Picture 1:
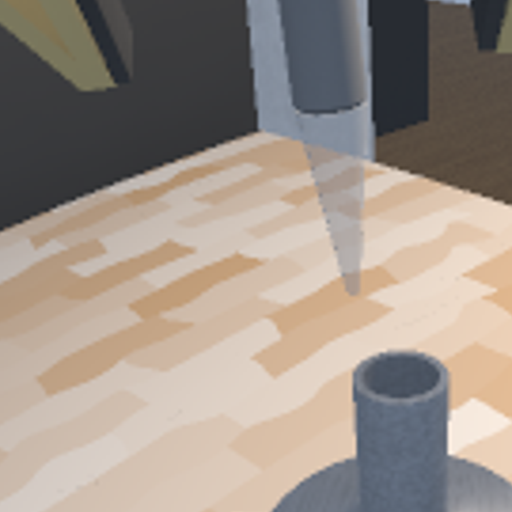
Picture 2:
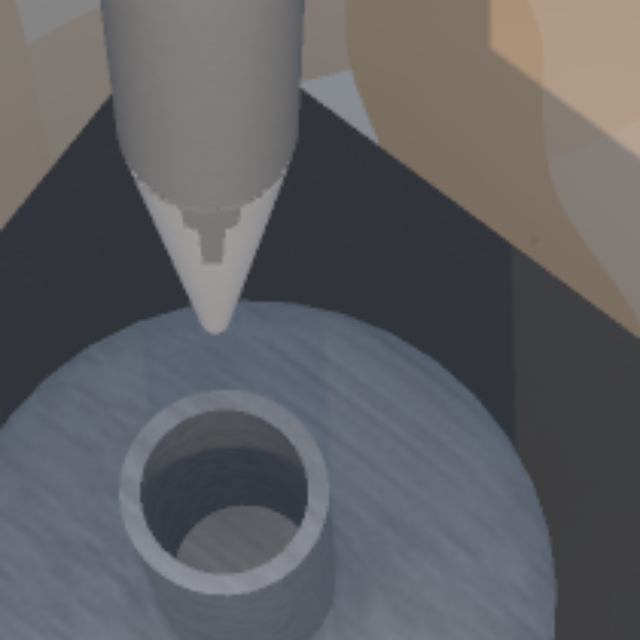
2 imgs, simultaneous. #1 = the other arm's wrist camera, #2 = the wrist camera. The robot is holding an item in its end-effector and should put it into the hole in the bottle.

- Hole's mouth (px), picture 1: [400, 376]
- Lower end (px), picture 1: [353, 292]
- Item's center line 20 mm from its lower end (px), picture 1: [339, 180]
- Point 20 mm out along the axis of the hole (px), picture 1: [398, 277]
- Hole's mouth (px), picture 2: [224, 491]
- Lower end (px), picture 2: [214, 319]
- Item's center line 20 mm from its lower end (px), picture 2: [210, 210]
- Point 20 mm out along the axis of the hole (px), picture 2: [207, 424]
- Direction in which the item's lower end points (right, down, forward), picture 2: [-0.06, 0.14, 0.99]
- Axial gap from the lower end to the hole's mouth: 19.3 mm
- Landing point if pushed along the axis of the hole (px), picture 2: [230, 395]
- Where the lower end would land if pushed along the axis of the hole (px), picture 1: [358, 387]
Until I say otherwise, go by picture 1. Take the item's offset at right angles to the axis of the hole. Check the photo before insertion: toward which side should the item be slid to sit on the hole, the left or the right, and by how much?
The right, 7.6 mm
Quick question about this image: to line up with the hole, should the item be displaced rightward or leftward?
It should be displaced rightward.
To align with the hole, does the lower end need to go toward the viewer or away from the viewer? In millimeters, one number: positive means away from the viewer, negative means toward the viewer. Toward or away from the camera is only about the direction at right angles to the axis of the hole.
3.3
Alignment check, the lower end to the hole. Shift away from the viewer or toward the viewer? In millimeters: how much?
3.3 mm away
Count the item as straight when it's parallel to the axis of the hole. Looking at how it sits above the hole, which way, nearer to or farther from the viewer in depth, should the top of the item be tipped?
Toward the viewer
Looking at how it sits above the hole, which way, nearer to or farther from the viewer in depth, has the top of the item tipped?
Away from the viewer
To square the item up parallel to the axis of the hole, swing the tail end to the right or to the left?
Right
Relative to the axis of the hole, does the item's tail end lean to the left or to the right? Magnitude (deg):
4 degrees left
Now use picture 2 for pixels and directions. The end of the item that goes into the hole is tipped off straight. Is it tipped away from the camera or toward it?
toward
